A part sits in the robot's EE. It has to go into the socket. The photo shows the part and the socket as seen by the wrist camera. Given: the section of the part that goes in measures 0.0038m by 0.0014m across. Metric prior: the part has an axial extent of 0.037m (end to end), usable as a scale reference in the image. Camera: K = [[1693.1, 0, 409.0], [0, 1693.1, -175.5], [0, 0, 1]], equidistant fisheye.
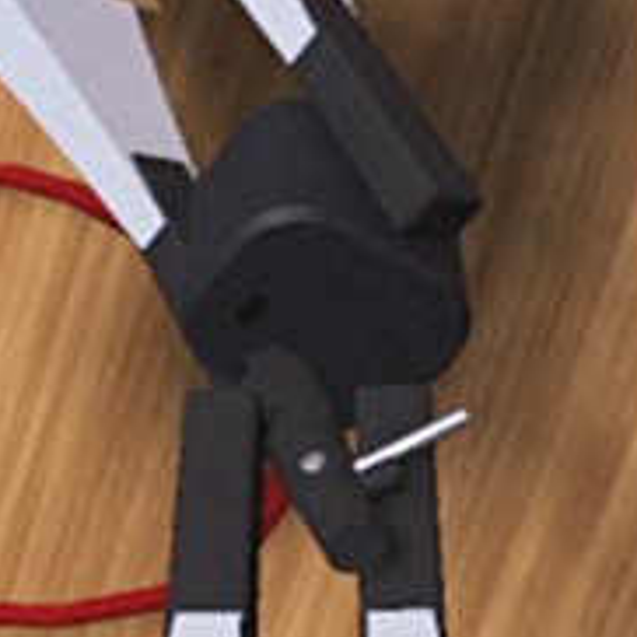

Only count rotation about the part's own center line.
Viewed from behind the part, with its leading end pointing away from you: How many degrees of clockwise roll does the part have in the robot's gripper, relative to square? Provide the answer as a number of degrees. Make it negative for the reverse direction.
-22.0
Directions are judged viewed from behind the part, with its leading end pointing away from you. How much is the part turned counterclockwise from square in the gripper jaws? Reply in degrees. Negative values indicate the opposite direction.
22.0
